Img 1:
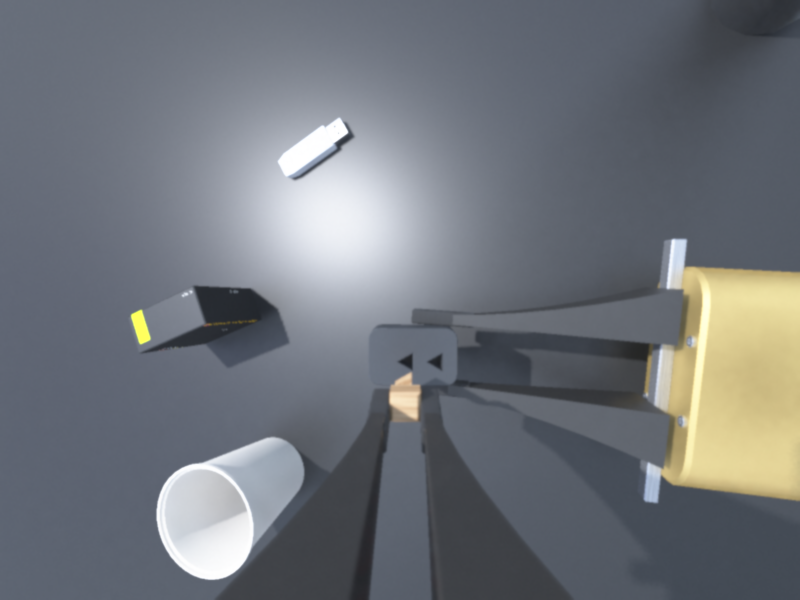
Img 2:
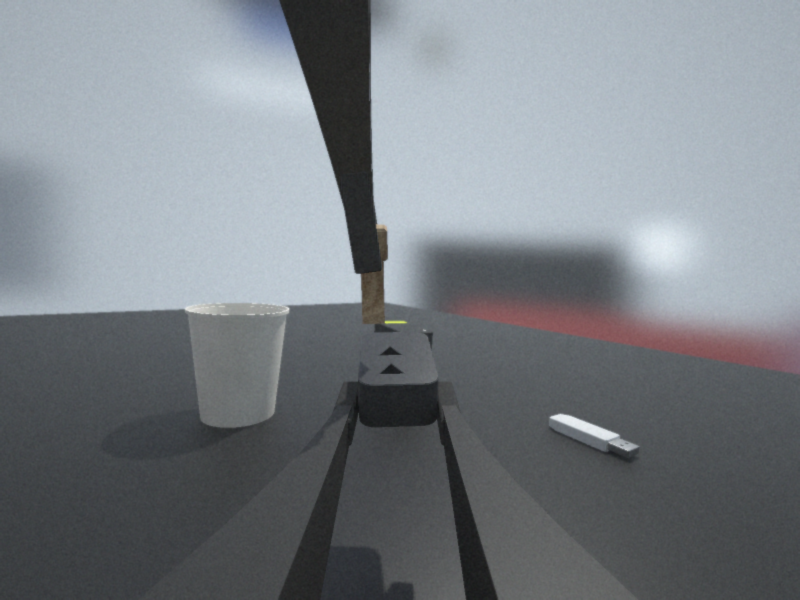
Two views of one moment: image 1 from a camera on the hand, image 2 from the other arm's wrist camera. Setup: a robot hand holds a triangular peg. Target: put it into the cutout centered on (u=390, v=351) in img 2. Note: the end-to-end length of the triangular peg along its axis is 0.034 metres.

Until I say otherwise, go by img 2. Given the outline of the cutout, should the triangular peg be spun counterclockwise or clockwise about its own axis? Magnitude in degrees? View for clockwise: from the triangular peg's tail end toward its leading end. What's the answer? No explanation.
0°

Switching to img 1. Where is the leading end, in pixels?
(406, 381)

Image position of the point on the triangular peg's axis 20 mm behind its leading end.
(405, 395)

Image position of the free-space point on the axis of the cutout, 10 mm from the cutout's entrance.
(407, 366)

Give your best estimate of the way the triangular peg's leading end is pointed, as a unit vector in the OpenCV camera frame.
[0.02, -0.07, 1.00]

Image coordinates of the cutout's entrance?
(407, 362)

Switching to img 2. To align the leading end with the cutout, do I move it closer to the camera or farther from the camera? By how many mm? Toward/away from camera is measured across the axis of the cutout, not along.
0.6 mm closer

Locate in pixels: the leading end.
(373, 321)

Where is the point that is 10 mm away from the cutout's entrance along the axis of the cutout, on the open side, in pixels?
(390, 327)

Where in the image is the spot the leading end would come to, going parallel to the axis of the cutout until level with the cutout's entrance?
(374, 351)

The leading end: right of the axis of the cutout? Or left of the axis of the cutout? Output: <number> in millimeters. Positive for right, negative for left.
-5.9

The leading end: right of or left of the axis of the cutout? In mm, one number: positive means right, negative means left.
-5.9

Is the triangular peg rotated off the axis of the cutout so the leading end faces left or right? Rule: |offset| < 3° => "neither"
neither

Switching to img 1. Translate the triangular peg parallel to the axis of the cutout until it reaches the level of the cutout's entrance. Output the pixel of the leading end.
(406, 374)

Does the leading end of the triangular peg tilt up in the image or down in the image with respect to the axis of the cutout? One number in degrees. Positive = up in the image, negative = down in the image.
+1
